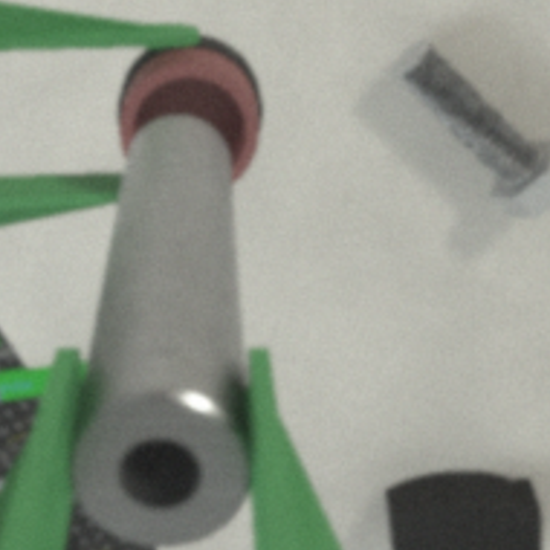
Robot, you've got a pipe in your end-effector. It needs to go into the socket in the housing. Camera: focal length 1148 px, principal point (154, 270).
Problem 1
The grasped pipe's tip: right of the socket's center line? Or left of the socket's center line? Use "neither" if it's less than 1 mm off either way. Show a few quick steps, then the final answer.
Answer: Tip at (178, 166), socket at (189, 133)
Gap along the axis ≈ 24.6 mm
Pushed straight in, it lands at (180, 131)
Its miss has a component of 8.9 px left
Scale that way ≈ 4.52 px/mm
Offset = 8.9 / 4.52 = 2.0 mm
Answer: left
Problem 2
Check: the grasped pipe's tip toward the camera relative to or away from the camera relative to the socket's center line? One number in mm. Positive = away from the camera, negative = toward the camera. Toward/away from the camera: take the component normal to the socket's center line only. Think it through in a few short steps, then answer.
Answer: Tip at (178, 166), socket at (189, 133)
Gap along the axis ≈ 24.6 mm
Pushed straight in, it lands at (180, 131)
Its miss has a component of 1.6 px toward the camera
Scale that way ≈ 4.36 px/mm
Offset = 1.6 / 4.36 = 0.4 mm
Answer: -0.4
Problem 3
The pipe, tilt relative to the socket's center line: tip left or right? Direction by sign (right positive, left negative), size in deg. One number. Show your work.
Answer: Tip at (178, 166)
50 mm back along its center line: (172, 263)
If it were straight, that would be at (172, 263)
The difference has a component of 0.0 px right
At about 6.19 px/mm, that's 0.0 / 6.19 = 0.0 mm
Its back end leans asin(0.0 / 50) = 0° that way
Answer: 0
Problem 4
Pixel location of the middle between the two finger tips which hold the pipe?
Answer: (164, 379)
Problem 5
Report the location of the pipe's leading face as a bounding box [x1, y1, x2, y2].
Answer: [126, 115, 230, 214]
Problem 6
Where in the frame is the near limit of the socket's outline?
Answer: (192, 77)
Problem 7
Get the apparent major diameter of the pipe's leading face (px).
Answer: 104 px
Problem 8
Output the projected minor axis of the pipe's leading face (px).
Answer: 99 px
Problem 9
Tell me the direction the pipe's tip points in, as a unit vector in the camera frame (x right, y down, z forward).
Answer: [0.04, -0.40, 0.92]
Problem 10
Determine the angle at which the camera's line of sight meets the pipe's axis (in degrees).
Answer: 18°
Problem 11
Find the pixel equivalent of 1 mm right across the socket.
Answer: 4.5
